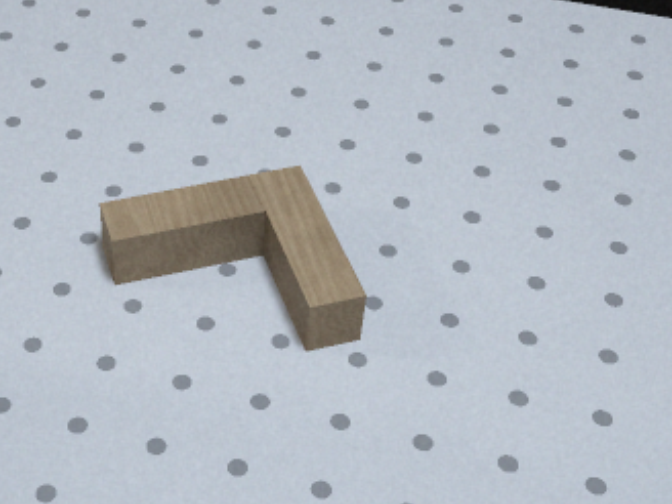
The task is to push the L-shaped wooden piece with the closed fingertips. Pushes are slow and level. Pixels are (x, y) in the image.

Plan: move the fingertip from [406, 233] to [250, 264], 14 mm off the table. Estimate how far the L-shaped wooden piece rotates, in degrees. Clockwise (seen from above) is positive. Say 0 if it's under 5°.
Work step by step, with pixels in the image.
In the image, it goes mostly left.
The center of mass is at [247, 243].
The push's line passes below the center of mass.
Pushing left, below the center of mass, turns it clockwise.
Answer: 22
